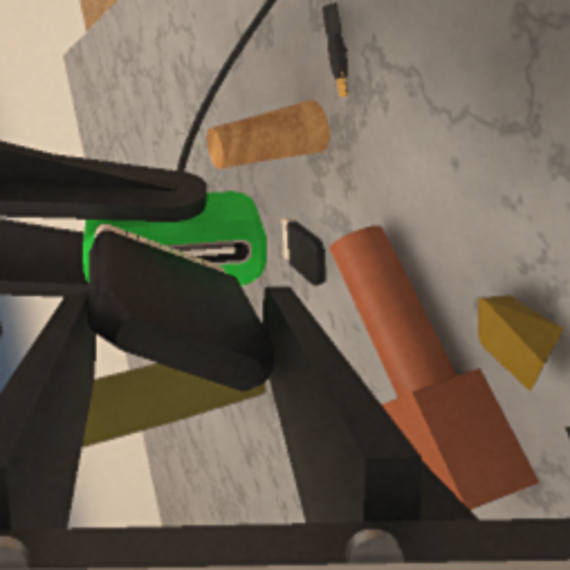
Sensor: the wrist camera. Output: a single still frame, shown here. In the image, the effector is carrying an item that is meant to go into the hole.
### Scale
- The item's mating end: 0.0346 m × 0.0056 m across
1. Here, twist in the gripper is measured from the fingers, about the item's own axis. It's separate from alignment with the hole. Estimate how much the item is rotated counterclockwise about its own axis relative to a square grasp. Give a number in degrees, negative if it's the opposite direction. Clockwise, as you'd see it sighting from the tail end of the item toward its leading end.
-25
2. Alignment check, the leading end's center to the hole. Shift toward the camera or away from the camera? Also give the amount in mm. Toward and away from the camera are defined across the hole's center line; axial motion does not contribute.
3.7 mm away
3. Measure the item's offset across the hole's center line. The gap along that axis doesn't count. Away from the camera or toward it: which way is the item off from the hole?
toward
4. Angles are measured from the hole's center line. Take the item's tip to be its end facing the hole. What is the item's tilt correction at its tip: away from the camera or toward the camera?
The tip needs 15° toward the camera.
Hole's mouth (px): (181, 255)
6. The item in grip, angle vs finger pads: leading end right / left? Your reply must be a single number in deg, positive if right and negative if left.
-6
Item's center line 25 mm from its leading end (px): (171, 294)
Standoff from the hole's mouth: 3.6 mm
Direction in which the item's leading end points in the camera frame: [-0.09, -0.21, 0.97]
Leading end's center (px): (160, 254)
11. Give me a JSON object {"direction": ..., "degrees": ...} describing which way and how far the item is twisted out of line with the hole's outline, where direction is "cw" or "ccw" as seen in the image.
{"direction": "cw", "degrees": 27}
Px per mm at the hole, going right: 3.9
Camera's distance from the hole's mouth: 17.7 cm
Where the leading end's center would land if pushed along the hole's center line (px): (159, 246)
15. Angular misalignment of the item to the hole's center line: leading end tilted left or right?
Left
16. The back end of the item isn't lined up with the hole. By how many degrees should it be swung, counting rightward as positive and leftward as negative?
-4°
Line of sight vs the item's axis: 21 deg
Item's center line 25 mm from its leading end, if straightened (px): (166, 321)
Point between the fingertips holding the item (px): (178, 320)
